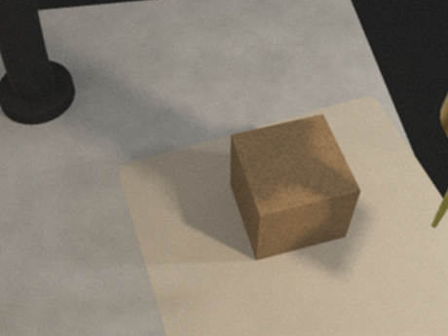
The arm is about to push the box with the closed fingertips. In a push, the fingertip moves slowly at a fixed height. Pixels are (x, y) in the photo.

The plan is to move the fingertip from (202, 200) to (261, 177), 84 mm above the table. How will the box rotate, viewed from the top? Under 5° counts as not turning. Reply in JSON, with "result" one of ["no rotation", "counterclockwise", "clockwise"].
{"result": "no rotation"}
